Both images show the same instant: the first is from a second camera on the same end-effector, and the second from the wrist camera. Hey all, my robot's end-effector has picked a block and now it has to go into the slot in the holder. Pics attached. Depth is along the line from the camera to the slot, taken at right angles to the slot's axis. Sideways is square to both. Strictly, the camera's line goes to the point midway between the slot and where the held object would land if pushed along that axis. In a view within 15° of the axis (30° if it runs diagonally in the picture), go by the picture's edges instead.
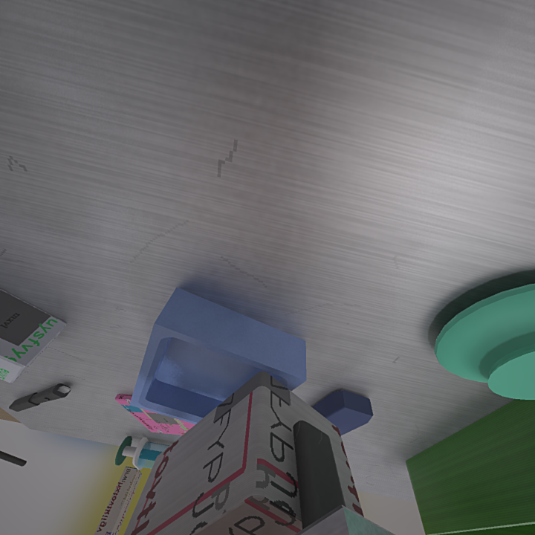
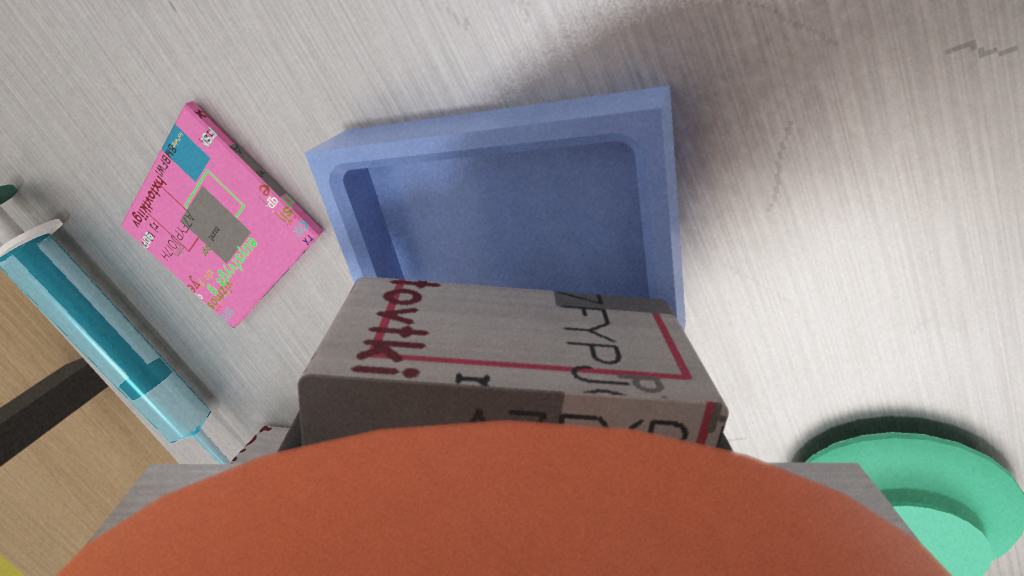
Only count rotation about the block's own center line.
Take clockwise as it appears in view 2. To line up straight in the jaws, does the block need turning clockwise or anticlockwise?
Anticlockwise

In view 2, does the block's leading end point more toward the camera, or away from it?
Away

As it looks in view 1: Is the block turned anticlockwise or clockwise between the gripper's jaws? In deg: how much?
Clockwise, 5 degrees

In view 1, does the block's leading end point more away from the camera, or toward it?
Away
